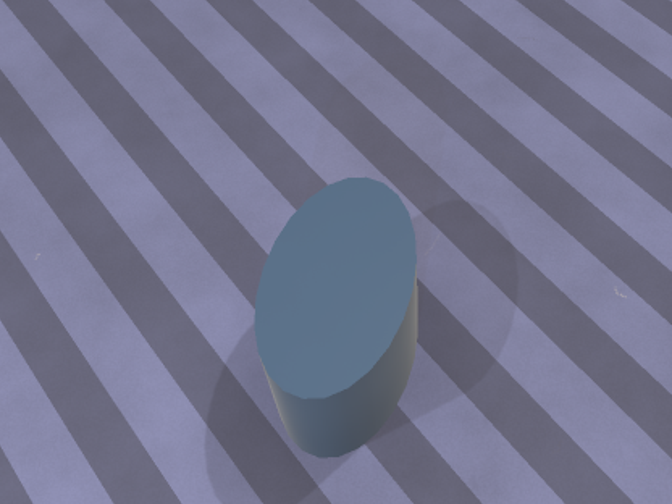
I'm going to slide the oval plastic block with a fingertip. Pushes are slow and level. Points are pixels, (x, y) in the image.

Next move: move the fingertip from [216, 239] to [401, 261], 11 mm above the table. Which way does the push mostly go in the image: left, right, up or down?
right

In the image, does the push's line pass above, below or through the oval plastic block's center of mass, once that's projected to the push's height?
Above it

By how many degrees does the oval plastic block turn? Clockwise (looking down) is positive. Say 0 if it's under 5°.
44
